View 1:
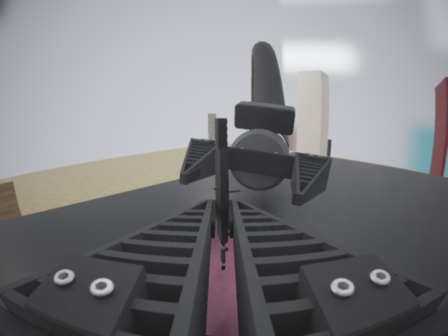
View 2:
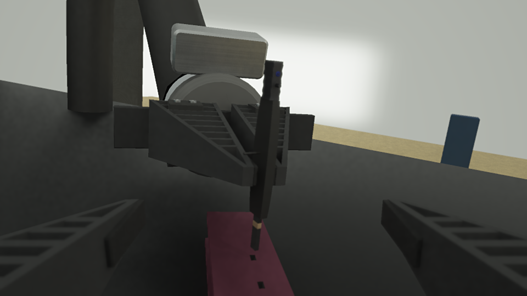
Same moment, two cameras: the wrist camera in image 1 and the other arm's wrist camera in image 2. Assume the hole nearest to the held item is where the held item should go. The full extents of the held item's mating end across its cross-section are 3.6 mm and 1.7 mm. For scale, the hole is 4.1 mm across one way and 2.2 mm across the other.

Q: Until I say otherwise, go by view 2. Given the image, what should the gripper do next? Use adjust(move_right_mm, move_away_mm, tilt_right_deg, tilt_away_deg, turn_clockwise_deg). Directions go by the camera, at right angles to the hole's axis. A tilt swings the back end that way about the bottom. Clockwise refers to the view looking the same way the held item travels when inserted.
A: adjust(-0.2, 0.1, 0, 0, 21)
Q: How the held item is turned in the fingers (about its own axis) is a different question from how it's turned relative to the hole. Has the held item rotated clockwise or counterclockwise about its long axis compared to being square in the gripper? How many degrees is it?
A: Hard to tell from this view: probably between 27.0° clockwise and 22.0° counterclockwise. I'd look again from closer, or from another side.
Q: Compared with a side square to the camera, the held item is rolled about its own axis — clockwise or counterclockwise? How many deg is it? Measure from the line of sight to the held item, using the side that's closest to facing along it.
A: Can't tell exactly from this view: somewhere between 14.0° counterclockwise and 63.0° counterclockwise. A closer look or another angle would help.
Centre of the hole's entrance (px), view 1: (223, 267)
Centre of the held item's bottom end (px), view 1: (222, 261)
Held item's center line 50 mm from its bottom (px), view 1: (221, 169)
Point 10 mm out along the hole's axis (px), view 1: (223, 253)
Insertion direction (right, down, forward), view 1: [0.01, 0.97, 0.23]
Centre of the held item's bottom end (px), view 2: (254, 248)
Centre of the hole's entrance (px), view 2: (253, 257)
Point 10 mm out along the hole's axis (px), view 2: (255, 234)
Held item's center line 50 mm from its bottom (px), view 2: (267, 123)
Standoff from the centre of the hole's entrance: 4.1 mm
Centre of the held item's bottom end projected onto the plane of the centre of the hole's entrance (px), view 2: (253, 257)
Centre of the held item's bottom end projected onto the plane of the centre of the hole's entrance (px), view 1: (223, 267)
